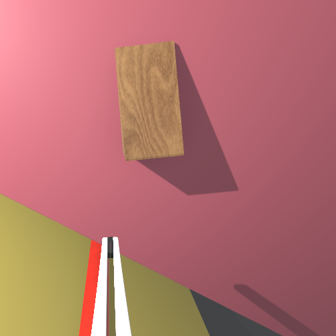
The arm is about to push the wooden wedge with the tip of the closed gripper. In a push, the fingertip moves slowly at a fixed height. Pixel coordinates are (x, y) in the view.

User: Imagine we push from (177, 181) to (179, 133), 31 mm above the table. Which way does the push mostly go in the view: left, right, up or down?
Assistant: up

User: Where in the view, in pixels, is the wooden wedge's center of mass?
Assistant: (148, 117)

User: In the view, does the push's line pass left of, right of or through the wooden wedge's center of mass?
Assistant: Right of it

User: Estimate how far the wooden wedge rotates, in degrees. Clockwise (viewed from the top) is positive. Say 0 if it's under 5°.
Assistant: -15
